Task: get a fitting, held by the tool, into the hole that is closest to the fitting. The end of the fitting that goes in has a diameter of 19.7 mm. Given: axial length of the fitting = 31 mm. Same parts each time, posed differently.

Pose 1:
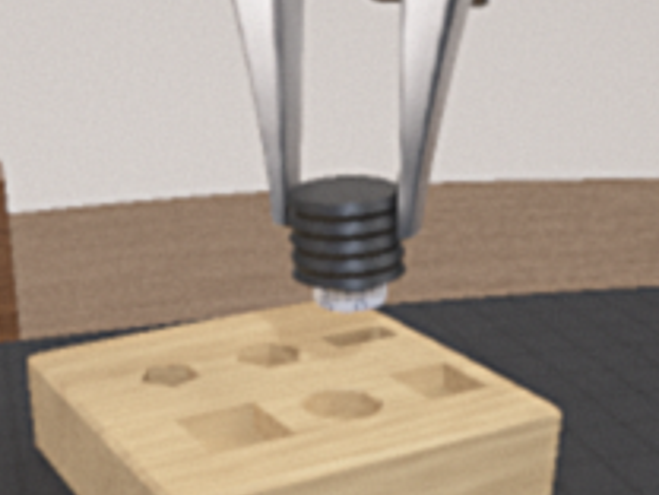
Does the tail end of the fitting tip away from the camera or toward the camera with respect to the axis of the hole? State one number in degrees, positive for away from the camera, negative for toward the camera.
-3

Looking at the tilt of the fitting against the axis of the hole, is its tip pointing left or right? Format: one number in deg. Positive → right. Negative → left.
+4

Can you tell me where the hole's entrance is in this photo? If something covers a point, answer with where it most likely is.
(341, 402)

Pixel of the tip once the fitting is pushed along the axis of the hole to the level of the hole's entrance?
(348, 392)

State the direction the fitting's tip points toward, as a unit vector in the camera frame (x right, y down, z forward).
[0.11, 0.85, 0.52]

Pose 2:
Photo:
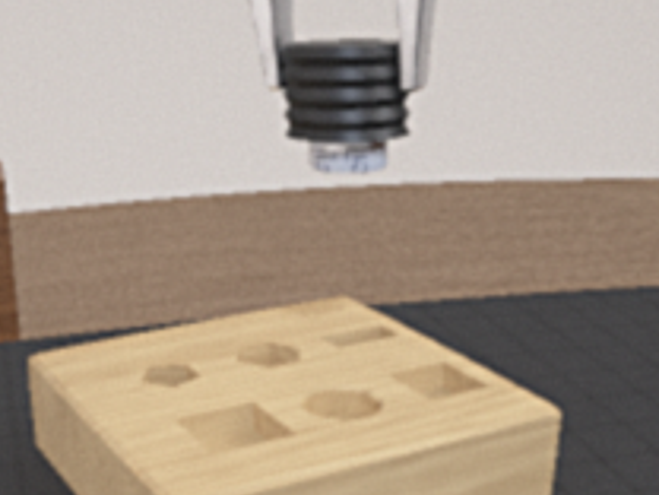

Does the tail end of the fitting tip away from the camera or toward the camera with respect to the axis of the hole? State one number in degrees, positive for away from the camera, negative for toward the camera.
+1

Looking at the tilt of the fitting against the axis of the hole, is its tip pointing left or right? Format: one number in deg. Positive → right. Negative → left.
+2

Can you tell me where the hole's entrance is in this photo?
(341, 402)

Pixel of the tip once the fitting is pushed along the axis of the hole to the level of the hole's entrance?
(344, 411)

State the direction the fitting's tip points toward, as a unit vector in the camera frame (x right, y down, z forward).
[0.07, 0.88, 0.47]

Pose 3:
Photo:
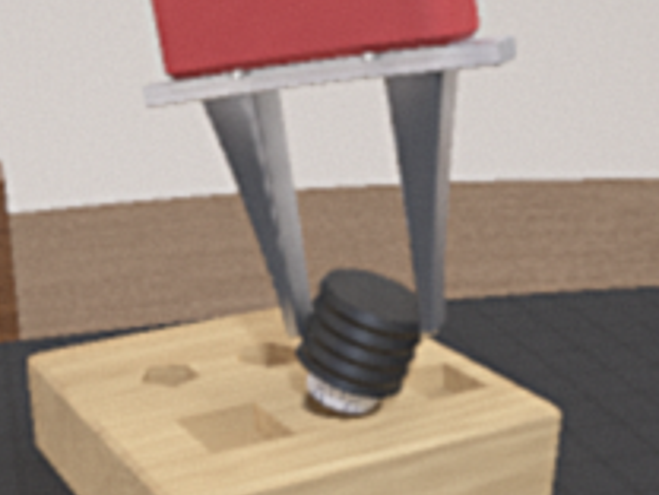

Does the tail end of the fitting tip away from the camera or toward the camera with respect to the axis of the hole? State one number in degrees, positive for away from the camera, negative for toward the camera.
-6

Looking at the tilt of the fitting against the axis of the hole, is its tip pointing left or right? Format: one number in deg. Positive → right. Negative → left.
-17

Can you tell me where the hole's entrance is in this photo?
(341, 402)

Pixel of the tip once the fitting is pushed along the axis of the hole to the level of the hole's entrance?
(339, 403)

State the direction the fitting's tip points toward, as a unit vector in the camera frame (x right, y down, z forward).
[-0.25, 0.78, 0.58]

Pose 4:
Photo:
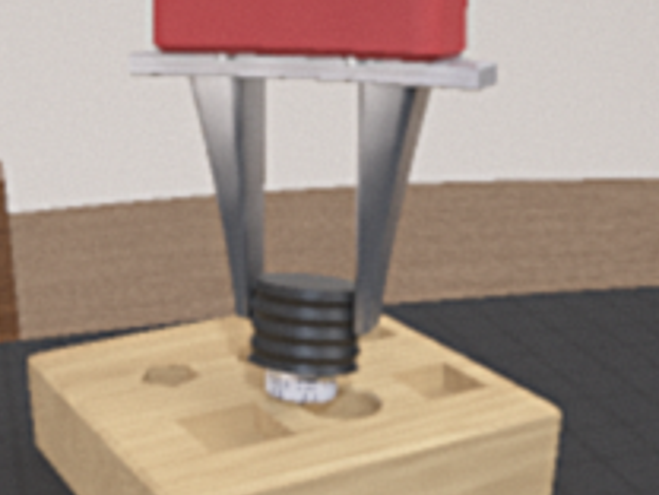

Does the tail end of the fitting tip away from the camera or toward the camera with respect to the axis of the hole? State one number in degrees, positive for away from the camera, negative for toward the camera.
+9

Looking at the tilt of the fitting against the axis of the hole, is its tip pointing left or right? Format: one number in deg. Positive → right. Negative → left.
-4

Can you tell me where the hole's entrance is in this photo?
(341, 402)

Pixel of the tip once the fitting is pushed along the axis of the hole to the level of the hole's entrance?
(300, 399)

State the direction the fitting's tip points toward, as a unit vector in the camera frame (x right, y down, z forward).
[-0.06, 0.94, 0.35]

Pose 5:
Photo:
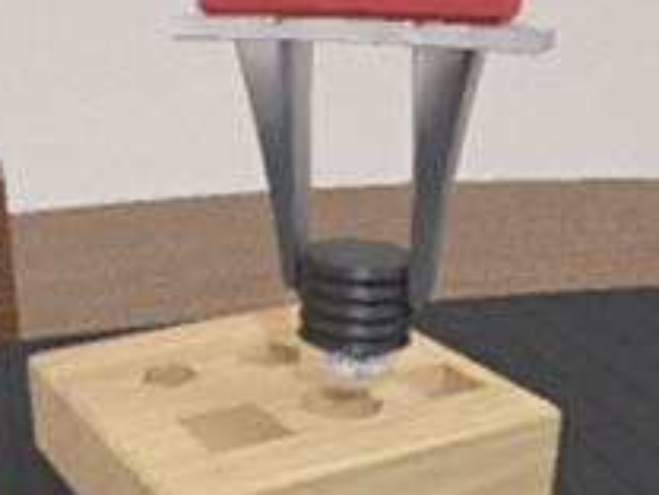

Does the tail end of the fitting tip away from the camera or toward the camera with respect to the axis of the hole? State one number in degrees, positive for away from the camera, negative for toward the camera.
0

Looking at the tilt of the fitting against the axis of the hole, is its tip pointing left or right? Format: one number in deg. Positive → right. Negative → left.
-2

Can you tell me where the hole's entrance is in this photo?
(341, 402)

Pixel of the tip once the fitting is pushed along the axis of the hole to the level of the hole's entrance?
(351, 404)

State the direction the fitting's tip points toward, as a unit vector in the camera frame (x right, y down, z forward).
[-0.01, 0.87, 0.49]

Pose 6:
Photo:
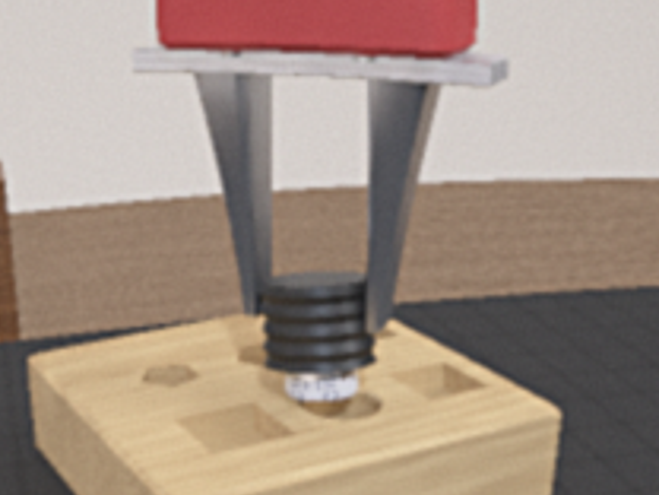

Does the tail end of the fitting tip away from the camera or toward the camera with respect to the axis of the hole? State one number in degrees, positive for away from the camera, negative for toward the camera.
+9

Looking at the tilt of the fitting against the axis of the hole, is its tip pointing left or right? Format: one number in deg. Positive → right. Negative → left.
+4

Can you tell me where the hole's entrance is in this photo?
(341, 402)

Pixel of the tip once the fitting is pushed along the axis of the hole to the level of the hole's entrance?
(321, 404)

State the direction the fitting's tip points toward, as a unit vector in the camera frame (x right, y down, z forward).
[0.07, 0.94, 0.33]

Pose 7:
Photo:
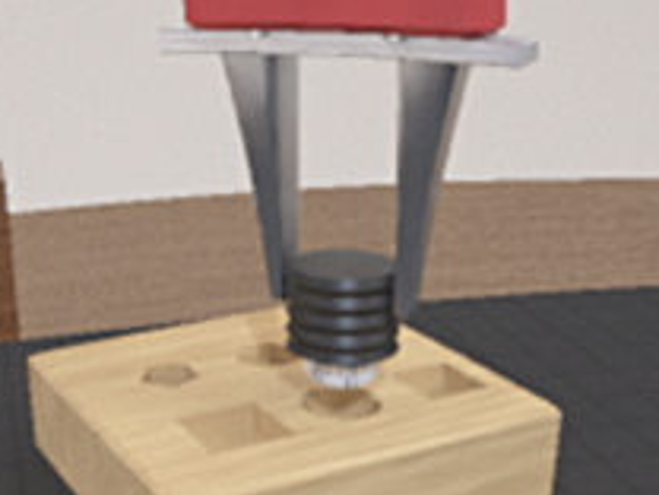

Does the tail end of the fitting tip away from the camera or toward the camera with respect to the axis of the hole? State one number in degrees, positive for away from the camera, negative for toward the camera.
0

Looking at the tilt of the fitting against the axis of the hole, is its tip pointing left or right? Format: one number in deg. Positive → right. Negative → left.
0

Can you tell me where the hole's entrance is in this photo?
(341, 402)

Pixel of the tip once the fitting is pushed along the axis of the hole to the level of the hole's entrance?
(341, 402)

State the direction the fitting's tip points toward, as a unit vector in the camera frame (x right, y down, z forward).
[0.03, 0.88, 0.48]

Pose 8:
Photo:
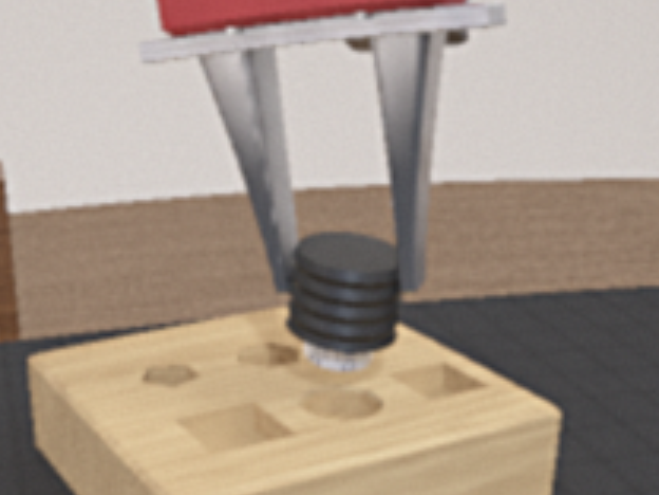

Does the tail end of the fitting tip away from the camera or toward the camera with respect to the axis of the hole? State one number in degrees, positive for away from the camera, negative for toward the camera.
-6

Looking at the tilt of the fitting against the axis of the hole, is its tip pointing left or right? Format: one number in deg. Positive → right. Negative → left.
-6

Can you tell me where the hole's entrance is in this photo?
(341, 402)

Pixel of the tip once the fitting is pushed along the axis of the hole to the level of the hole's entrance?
(337, 392)

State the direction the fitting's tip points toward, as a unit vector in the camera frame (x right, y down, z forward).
[-0.06, 0.82, 0.57]
